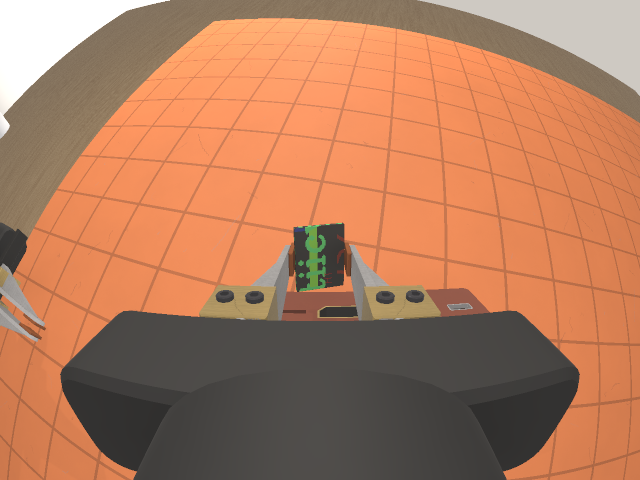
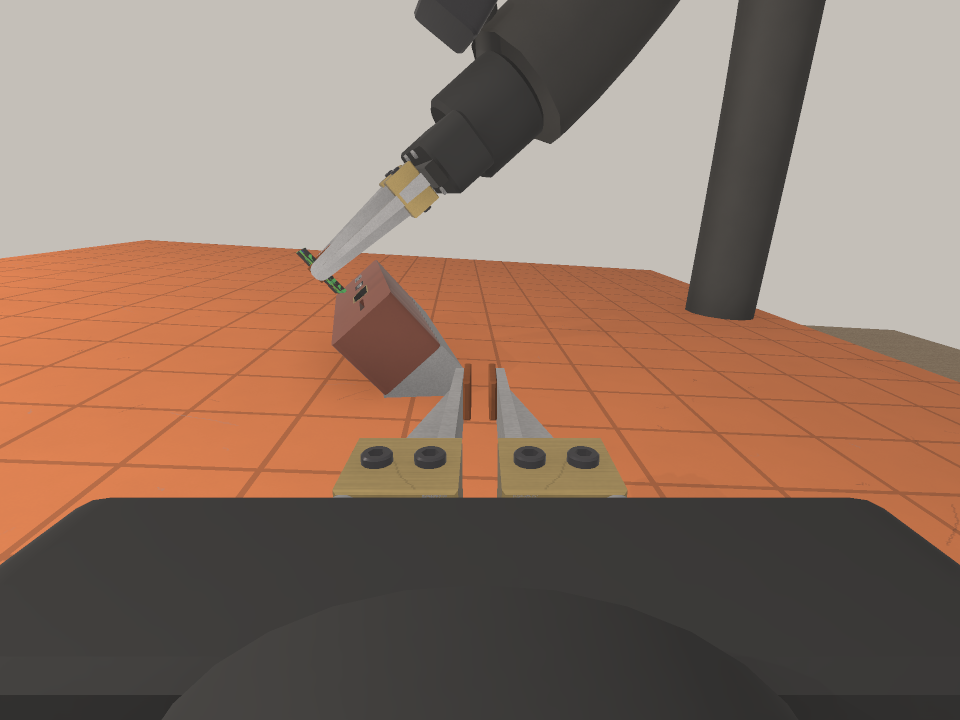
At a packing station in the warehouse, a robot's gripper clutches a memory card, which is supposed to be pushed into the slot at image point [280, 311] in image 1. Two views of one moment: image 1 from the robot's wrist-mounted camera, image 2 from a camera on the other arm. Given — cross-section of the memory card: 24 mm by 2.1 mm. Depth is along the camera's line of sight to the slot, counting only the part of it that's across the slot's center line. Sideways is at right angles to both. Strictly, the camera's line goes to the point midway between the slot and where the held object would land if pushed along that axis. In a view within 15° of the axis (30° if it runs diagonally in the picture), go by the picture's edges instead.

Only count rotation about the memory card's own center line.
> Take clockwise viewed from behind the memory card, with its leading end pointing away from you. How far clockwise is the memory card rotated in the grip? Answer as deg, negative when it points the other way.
-17
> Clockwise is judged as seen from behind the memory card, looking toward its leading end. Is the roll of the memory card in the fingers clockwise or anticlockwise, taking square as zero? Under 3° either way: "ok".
anticlockwise
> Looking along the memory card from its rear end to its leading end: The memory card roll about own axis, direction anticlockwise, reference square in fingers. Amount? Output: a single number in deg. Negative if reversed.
17
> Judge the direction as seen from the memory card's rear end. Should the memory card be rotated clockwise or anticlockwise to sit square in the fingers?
clockwise
